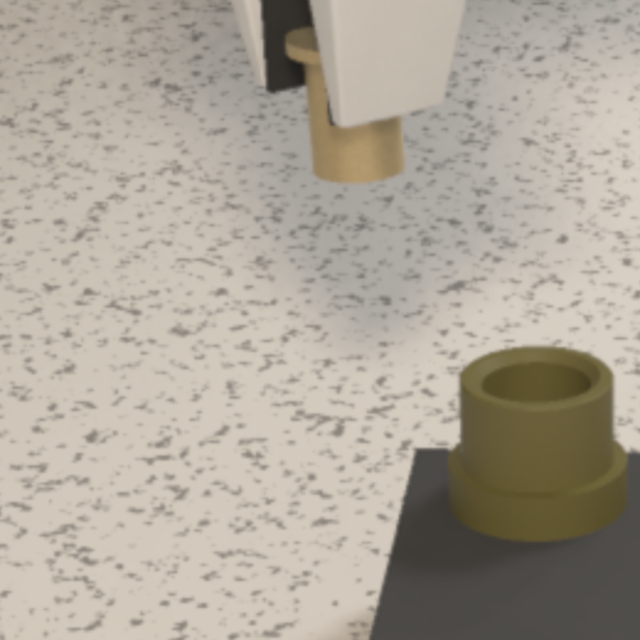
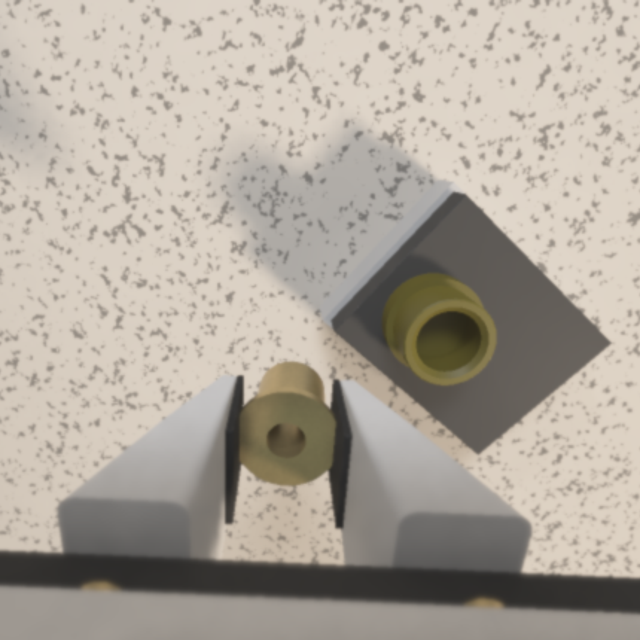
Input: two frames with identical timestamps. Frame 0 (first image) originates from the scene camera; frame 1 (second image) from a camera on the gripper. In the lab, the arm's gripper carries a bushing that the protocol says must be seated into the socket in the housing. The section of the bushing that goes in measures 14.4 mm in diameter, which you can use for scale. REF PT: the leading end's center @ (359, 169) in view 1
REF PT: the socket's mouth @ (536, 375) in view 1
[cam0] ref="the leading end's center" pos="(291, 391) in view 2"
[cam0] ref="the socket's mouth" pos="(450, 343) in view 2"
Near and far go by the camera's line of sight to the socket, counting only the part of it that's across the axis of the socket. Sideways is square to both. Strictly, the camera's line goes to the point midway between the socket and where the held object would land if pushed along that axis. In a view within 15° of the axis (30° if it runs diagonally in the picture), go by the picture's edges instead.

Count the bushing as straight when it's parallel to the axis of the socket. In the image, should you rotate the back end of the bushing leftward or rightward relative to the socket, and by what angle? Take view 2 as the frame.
Rightward, 3°
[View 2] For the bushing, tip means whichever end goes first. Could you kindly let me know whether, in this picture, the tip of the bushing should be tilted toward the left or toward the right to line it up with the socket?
The tip should be tilted toward the left.
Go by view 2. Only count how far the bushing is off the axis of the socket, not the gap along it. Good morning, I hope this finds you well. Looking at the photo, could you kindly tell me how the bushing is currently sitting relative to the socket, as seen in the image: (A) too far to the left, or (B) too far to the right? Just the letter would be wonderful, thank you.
A
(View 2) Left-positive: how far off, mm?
38 mm
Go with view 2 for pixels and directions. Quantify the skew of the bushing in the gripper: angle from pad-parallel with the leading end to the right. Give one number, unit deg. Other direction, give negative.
3
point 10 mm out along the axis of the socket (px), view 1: (535, 314)
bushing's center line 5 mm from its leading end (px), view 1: (356, 138)
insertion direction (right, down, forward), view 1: [-0.01, 0.87, 0.49]
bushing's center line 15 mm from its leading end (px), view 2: (287, 424)
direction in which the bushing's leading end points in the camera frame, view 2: [0.08, -0.36, 0.93]
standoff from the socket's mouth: 22 mm
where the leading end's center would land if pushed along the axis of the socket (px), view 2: (290, 355)
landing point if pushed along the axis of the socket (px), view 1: (365, 300)
